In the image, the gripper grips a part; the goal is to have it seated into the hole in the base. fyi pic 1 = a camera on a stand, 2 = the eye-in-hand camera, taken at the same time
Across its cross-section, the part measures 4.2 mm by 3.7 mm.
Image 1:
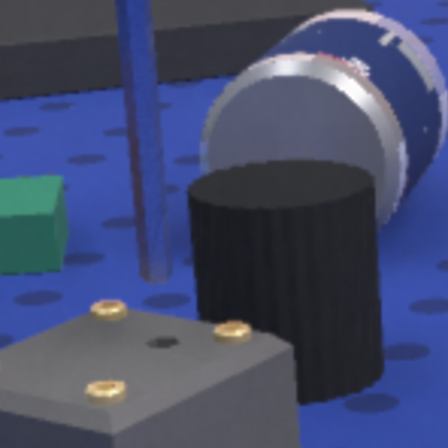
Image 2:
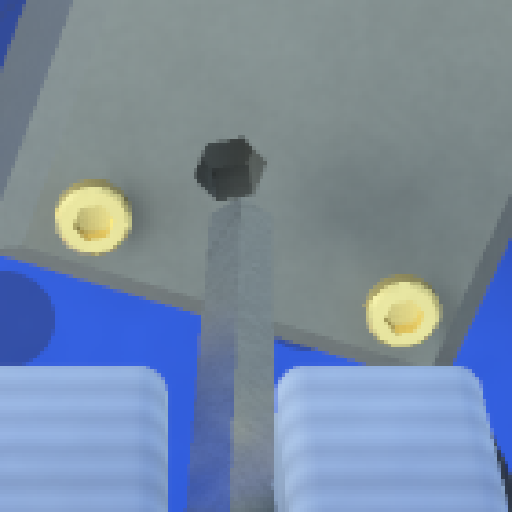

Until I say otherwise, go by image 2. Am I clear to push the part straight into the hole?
Not yet. Swing the part's rear end 3.0° right and 12.2° farther from the camera, pivoting on its leading end. Turn it 19.7° clockwise, as seen from its rear end. Then slide it straight in.
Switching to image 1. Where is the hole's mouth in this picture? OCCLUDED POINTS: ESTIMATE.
(162, 342)
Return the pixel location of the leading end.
(156, 277)
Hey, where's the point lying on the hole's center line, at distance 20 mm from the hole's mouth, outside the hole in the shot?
(148, 191)
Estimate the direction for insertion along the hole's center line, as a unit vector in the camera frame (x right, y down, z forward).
[0.05, 0.91, 0.42]
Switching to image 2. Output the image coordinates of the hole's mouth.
(230, 169)
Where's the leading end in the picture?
(241, 230)
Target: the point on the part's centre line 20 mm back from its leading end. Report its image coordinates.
(237, 320)
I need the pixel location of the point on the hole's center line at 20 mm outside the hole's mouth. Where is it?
(257, 314)
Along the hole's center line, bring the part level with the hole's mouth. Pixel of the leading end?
(230, 171)
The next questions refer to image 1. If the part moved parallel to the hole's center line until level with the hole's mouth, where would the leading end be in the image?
(163, 342)
